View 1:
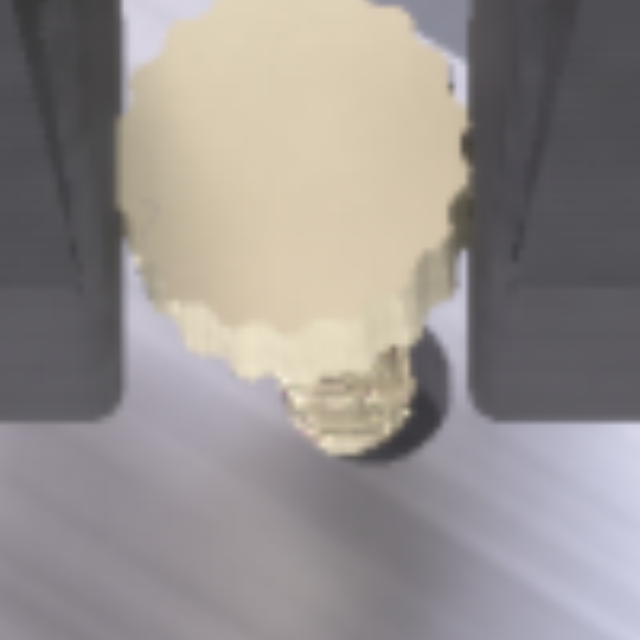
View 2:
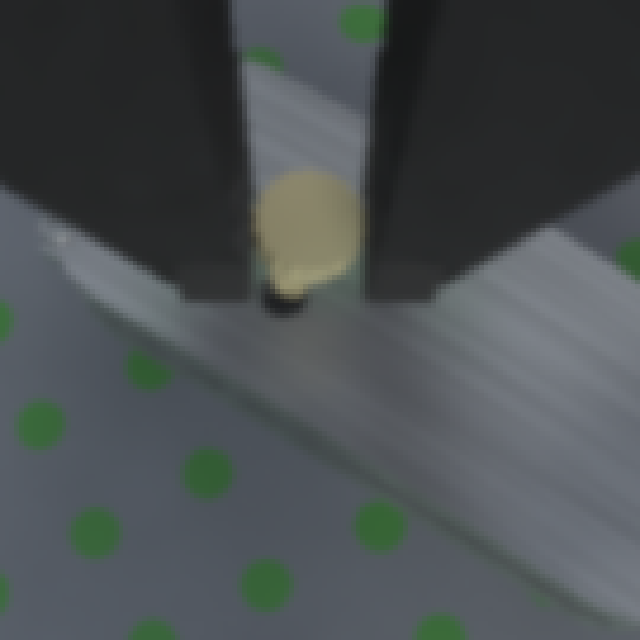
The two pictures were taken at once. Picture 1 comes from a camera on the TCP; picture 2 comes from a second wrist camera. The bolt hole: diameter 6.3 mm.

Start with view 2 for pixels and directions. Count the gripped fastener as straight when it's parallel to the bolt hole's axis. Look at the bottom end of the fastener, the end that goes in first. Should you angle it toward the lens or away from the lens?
toward
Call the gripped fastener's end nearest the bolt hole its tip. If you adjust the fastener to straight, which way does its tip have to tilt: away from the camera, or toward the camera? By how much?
Toward the camera, 2.4 degrees
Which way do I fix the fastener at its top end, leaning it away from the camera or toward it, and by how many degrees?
Away from the camera, 2.4°
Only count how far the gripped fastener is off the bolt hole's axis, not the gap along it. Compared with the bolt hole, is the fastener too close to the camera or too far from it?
Too far
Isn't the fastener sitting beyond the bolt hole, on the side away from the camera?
Yes
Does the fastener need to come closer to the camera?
Yes.
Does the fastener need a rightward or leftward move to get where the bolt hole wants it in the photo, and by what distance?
Leftward, 1 mm
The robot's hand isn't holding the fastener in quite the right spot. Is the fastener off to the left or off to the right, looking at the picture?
It's off to the right.
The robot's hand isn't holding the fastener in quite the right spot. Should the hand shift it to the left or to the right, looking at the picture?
It should shift it to the left.
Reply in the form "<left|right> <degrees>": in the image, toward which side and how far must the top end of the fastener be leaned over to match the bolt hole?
left 6.1
